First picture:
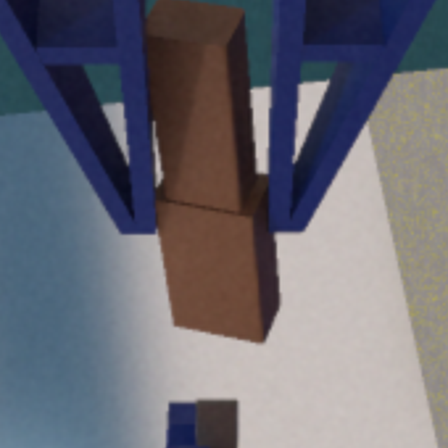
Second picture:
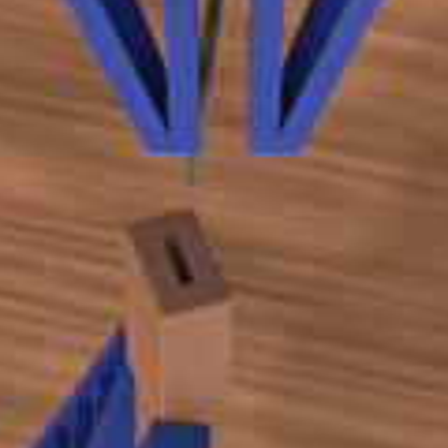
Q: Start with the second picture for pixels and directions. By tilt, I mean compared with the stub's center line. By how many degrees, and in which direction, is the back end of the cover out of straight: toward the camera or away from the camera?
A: 4°, toward the camera
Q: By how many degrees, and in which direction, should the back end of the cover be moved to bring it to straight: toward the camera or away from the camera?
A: 4°, away from the camera
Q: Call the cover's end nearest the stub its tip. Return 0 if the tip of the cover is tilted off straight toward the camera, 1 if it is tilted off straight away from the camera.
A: 1
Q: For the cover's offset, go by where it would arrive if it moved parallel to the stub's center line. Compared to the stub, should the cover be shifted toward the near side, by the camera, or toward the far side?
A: Toward the near side, 1 mm.
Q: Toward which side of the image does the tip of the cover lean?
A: Left
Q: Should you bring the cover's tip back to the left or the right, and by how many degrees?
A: The right, 4°
